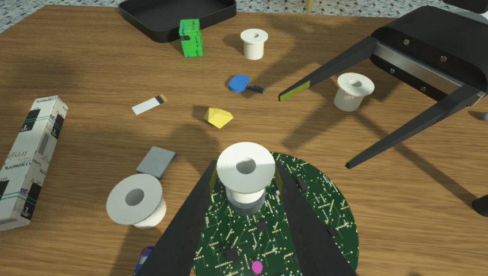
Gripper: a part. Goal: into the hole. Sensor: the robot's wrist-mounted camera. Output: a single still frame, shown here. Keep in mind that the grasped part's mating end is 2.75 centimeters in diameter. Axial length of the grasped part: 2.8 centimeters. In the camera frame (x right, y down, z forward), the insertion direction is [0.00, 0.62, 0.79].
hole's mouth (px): [245, 189]
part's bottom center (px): [245, 185]
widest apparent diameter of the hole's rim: 36 px
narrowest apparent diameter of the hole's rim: 34 px
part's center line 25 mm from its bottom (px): [245, 167]
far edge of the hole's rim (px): [245, 173]
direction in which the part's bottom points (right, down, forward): [0.00, 0.62, 0.78]
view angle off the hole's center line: 25°
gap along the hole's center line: 9 mm
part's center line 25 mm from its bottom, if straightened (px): [245, 167]
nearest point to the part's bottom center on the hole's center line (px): [245, 183]
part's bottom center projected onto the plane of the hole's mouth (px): [245, 190]
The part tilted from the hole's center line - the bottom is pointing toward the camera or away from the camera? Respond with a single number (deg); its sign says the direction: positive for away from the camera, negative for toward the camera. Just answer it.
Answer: 0
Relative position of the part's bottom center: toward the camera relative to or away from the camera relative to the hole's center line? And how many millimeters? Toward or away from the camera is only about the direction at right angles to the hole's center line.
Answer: toward, 1 mm
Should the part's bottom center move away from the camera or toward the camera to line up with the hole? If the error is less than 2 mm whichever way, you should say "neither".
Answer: neither
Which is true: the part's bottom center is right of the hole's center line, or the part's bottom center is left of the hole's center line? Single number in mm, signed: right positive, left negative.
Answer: 0
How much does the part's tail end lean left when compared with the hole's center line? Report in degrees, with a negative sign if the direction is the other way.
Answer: 0
